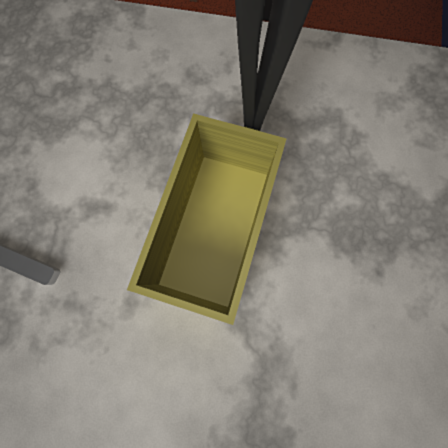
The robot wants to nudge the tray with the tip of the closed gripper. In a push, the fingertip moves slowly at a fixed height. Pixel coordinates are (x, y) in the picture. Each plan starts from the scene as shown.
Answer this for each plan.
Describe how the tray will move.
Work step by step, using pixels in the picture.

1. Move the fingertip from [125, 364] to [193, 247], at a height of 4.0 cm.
Center of mass: [214, 221]
The line of the push goes through the center of mass.
That leaves almost no lever to turn it.
Answer: It slides along with almost no turn.

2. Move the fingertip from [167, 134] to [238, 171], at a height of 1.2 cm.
Center of mass: [214, 221]
Looking along the push, its line passes 4.6 cm left of the center of mass.
Pushing on the left turns it clockwise.
Answer: It slides, and turns clockwise by about 30° (seen from above).

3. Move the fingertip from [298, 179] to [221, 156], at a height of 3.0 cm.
Center of mass: [214, 221]
Looking along the push, its line passes 4.6 cm right of the center of mass.
Pushing on the right turns it counterclockwise.
Answer: It slides, and turns counterclockwise by about 35° (seen from above).

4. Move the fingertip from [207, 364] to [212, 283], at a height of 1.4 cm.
Center of mass: [214, 221]
Looking along the push, its line passes 0.1 cm right of the center of mass.
That leaves almost no lever to turn it.
Answer: It slides along with almost no turn.
